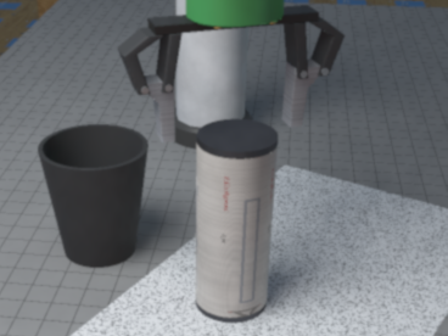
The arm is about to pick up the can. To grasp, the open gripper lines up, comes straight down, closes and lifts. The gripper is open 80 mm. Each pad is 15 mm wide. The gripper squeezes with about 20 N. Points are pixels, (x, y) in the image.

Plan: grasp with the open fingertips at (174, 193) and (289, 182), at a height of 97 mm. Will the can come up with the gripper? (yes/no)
yes
